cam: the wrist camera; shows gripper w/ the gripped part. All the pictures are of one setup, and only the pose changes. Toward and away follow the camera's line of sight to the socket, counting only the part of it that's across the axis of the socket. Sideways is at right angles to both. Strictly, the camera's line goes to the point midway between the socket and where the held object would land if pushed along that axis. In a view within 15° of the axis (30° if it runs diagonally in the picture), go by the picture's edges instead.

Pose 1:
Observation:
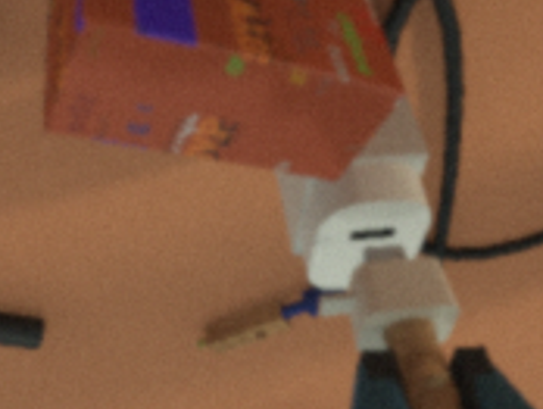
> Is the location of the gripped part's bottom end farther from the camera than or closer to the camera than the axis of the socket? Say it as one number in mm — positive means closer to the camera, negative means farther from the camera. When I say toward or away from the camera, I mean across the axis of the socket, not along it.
3.5

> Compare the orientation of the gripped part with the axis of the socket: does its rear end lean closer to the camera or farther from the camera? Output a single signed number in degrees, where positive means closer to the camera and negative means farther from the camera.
7

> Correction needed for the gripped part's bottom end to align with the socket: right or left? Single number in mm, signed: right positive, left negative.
-1.1

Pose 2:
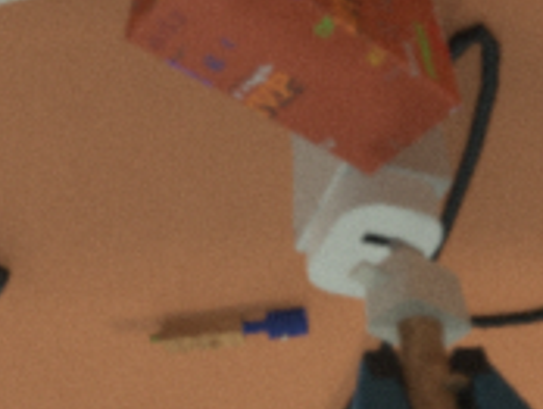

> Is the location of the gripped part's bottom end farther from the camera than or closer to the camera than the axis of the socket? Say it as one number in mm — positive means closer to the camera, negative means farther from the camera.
7.9

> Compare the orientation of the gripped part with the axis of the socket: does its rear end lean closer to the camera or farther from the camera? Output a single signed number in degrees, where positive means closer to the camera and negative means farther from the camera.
2

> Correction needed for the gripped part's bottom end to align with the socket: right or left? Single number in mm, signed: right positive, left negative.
-4.9

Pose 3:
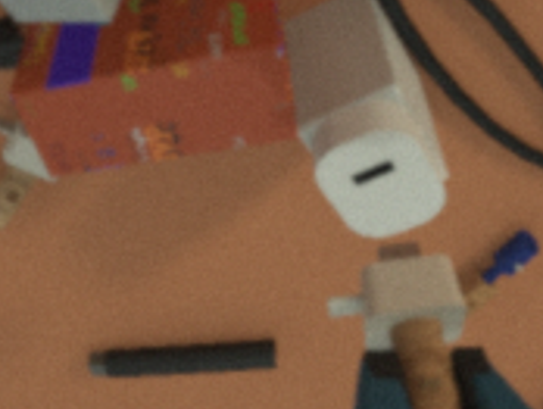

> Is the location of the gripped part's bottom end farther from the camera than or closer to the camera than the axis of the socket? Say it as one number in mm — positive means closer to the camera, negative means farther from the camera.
0.9

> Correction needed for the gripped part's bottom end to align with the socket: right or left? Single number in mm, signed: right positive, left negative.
-2.1

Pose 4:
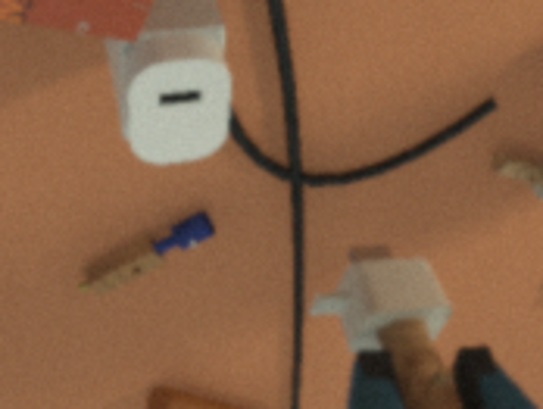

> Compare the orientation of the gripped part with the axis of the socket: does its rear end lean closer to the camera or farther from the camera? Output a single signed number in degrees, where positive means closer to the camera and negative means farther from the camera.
3

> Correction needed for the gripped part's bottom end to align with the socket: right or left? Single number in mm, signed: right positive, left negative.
-28.5

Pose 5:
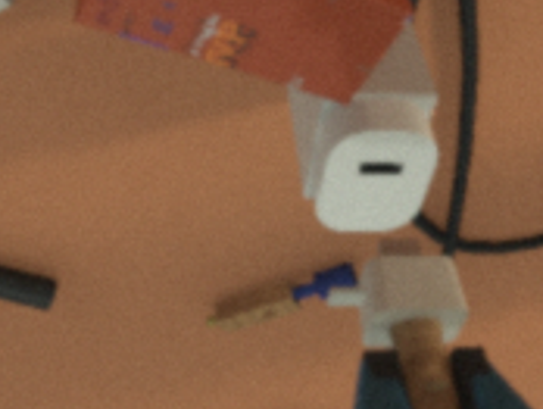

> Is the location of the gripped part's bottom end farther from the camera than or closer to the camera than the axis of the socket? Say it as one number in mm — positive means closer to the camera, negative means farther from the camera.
0.0

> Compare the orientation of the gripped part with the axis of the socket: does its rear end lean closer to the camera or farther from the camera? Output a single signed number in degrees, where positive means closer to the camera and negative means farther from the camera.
0

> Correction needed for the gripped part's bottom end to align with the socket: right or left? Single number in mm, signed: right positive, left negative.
0.0

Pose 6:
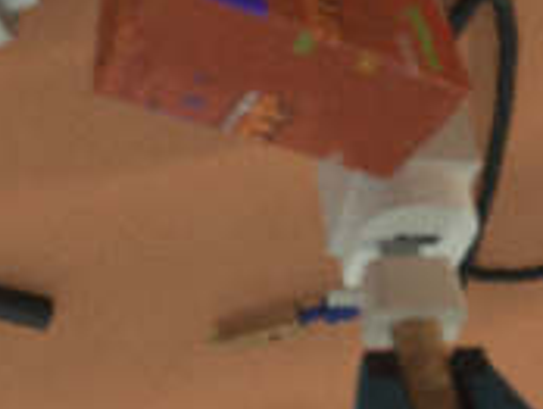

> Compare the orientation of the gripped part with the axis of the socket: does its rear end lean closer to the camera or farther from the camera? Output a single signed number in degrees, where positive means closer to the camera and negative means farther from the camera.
3

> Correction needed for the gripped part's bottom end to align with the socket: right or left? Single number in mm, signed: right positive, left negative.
4.0

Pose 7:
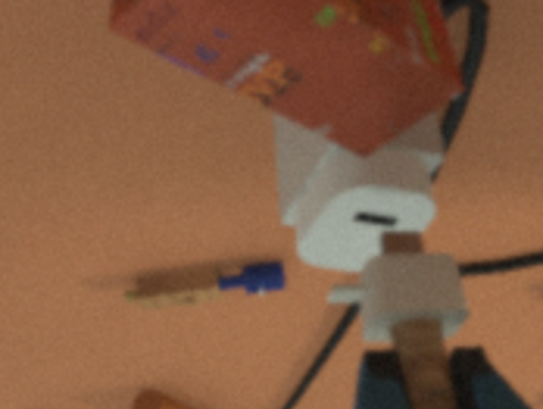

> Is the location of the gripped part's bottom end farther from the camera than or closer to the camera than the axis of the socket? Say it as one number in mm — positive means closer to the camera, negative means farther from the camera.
7.3

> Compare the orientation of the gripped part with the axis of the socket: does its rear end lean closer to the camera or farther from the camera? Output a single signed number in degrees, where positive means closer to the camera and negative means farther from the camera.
-1

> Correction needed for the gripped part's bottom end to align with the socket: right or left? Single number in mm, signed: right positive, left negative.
-4.6

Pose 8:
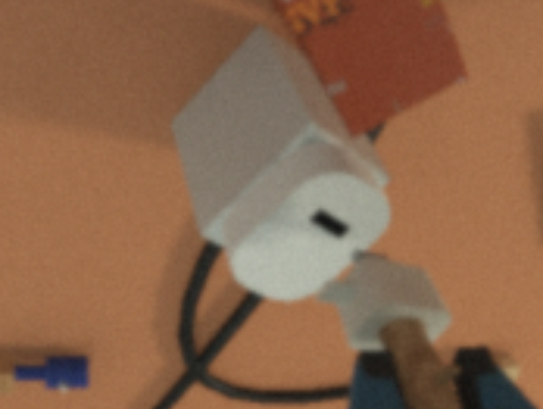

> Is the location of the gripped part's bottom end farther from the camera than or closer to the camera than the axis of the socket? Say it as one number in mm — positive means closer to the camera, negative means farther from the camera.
-8.4

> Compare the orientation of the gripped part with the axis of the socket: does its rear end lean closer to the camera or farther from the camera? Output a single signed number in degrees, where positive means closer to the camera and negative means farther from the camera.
-2

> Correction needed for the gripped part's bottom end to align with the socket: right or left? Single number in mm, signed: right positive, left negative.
-4.6

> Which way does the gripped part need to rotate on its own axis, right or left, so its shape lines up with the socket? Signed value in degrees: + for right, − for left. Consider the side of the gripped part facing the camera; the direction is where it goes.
16
